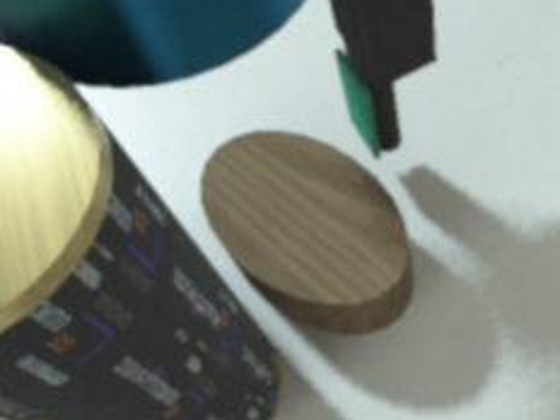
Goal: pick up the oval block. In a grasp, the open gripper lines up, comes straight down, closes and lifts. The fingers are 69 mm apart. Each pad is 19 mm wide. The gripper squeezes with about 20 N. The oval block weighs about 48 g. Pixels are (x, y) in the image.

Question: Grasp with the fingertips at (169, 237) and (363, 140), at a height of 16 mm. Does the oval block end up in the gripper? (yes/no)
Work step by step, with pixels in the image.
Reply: Way in: clear.
The fingers overlap it by 13 mm from their tips.
Width at the pads: 45 mm
Once gripped, the pads press on it about 15° from head-on.
Weight: about 48 g
Center of mass: (310, 232), 21 mm horizontally from the middle of where it's gripped
The pads can hold that.
Answer: yes
